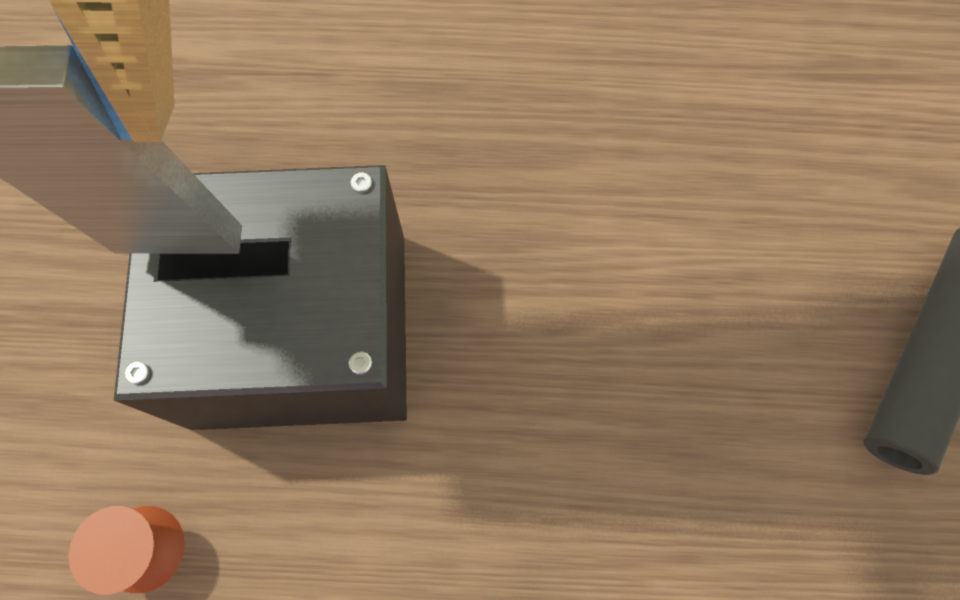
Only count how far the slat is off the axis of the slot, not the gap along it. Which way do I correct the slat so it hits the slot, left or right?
right
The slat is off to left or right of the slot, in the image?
Left
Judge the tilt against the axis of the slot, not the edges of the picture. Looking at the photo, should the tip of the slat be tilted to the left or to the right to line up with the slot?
To the left.
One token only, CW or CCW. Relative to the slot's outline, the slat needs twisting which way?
CCW
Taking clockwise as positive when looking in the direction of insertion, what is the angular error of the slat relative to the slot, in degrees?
3.7°
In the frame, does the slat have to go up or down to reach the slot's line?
It has to go down in the frame.
